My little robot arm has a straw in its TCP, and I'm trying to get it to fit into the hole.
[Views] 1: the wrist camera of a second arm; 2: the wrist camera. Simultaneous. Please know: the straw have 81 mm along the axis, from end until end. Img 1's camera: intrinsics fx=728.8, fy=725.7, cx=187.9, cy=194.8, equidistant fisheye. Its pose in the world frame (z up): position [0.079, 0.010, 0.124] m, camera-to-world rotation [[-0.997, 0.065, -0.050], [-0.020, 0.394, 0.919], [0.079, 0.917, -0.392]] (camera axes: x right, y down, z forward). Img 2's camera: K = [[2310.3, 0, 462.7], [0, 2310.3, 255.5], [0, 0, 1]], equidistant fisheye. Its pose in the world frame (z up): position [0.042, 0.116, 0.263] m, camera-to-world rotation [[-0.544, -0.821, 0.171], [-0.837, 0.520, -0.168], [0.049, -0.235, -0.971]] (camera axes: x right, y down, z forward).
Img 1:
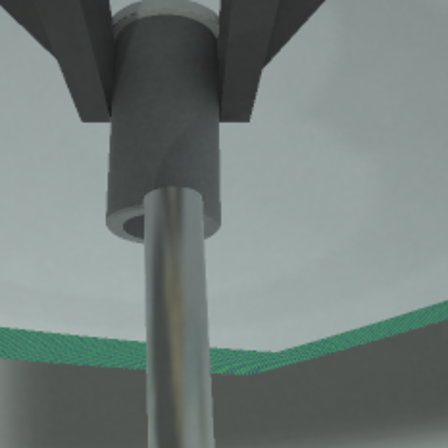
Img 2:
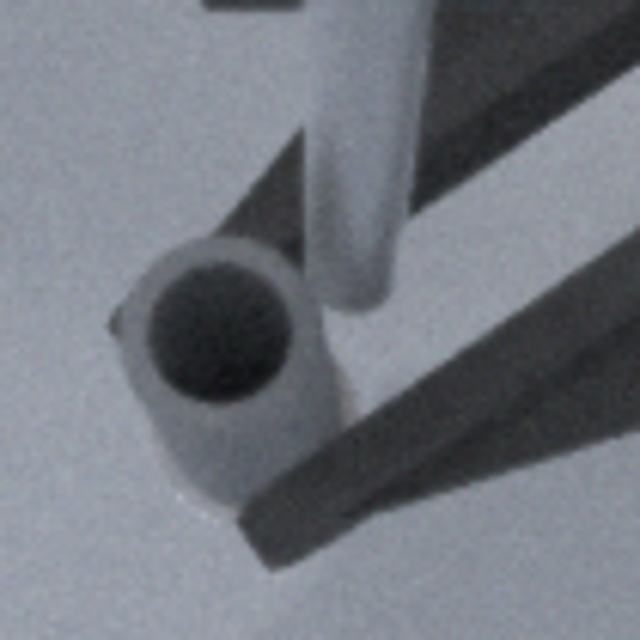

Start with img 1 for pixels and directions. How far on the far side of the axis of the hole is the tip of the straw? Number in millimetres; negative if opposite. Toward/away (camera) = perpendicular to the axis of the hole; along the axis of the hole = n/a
-11

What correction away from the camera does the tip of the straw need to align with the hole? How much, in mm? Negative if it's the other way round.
+11

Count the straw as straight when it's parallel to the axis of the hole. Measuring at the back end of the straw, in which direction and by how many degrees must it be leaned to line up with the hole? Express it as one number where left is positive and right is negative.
+2°

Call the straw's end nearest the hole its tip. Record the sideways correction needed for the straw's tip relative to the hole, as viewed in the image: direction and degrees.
Right, 2°

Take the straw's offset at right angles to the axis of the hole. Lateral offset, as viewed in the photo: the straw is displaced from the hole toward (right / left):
Right

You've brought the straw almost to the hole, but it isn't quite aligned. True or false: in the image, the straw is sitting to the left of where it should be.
False

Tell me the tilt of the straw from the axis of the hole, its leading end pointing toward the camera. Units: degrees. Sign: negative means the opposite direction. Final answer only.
-3

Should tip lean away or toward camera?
toward
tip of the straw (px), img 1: (172, 199)
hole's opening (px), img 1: (163, 227)
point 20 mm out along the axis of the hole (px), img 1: (161, 369)
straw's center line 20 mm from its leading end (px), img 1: (178, 355)
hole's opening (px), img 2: (219, 333)
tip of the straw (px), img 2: (352, 269)
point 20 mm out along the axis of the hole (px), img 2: (190, 257)
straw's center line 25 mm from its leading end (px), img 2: (358, 162)
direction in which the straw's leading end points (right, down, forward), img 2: [-0.06, 0.29, 0.95]
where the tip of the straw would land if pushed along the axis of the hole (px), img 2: (352, 270)
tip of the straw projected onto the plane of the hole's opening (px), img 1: (172, 196)

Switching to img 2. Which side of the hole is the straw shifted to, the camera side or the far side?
The far side, 2 mm.

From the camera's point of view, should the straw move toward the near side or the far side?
Toward the near side.
